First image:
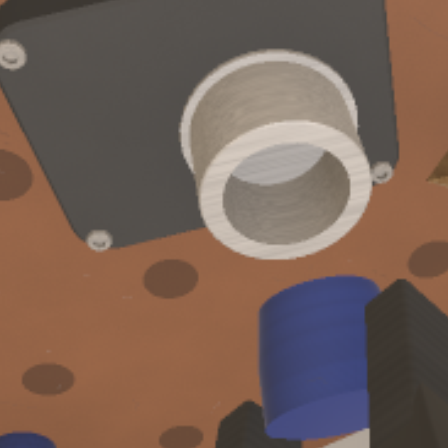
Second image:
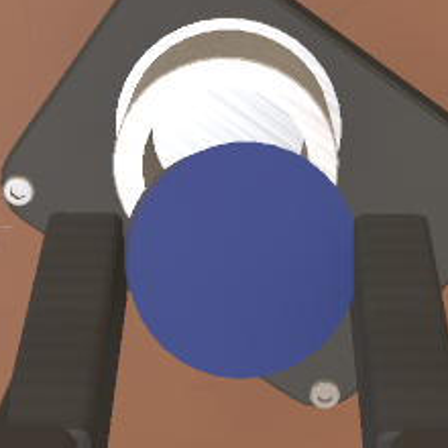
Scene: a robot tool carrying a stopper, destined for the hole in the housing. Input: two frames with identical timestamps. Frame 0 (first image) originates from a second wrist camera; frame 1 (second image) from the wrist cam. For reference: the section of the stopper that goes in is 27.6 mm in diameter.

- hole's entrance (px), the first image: [287, 196]
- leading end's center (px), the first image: [319, 303]
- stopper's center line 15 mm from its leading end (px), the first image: [336, 377]
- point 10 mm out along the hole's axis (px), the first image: [295, 226]
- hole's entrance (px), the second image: [225, 168]
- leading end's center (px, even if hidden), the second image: [211, 244]
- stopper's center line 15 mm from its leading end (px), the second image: [233, 254]
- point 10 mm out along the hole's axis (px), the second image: [224, 187]
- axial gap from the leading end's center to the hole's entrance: 0.034 m
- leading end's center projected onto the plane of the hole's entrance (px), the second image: [217, 171]
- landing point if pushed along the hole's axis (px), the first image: [289, 191]
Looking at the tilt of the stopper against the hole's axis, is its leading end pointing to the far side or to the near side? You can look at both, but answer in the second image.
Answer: far side
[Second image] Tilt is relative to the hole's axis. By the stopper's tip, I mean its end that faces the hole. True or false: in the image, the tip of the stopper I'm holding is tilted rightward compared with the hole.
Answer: False
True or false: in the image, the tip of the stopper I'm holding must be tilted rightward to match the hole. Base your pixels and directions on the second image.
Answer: True
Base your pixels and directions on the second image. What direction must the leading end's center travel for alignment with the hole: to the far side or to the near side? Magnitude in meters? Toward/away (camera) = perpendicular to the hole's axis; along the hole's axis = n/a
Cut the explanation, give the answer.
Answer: 0.001 m to the near side
